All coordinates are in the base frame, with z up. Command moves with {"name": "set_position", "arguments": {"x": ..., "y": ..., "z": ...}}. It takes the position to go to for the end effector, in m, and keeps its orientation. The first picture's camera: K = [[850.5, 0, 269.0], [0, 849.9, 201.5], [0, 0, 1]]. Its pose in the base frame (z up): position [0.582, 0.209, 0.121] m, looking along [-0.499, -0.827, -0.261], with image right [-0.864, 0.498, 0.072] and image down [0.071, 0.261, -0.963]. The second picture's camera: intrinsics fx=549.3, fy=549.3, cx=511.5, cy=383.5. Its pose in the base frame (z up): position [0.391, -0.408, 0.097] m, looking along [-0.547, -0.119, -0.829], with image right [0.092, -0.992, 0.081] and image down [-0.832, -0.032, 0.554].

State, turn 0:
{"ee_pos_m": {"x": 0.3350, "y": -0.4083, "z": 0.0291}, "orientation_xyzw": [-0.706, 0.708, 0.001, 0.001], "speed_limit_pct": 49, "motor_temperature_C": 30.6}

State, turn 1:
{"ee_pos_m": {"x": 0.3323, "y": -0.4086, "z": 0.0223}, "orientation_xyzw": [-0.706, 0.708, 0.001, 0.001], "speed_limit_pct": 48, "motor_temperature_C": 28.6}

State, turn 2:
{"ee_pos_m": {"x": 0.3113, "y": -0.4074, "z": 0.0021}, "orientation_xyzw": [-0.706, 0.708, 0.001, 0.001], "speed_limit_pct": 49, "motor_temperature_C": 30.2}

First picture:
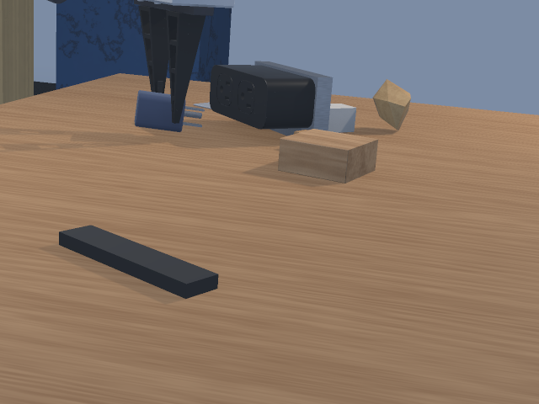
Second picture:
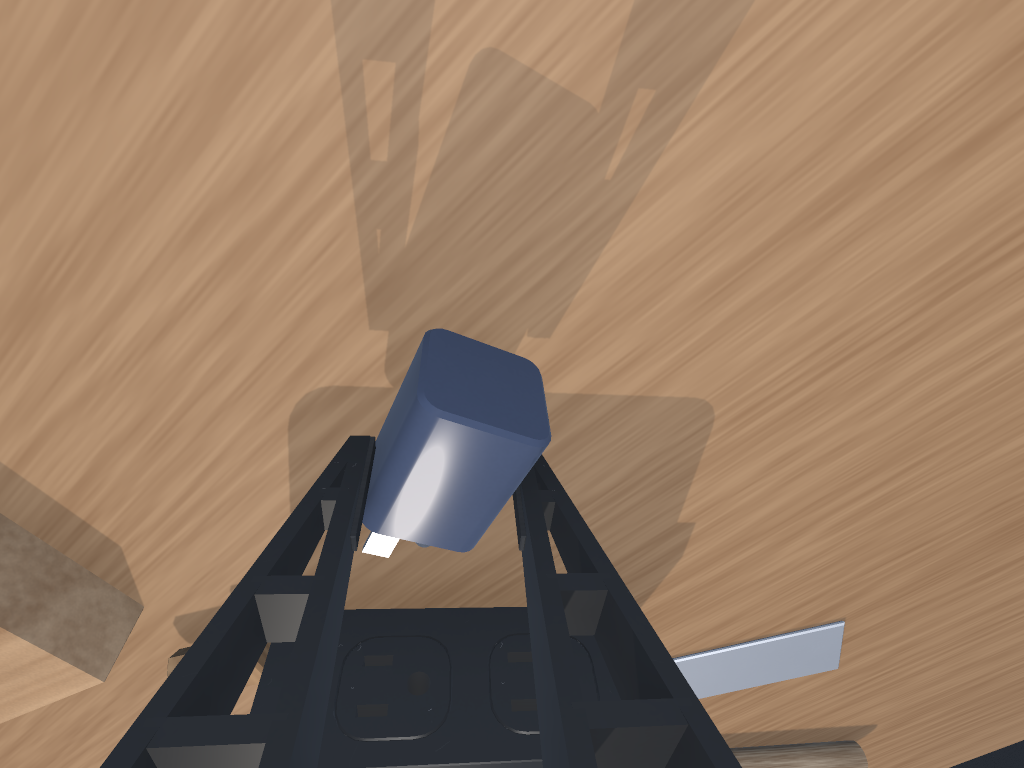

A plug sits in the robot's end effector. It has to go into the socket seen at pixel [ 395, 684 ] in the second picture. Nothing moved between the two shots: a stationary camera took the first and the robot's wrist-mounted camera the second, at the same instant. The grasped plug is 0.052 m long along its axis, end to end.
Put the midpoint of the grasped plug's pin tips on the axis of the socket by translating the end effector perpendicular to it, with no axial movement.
{"name": "set_position", "arguments": {"x": 0.3113, "y": -0.4071, "z": 0.0178}}

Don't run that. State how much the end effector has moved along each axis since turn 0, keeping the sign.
{"x": -0.0237, "y": 0.0009, "z": -0.0270}
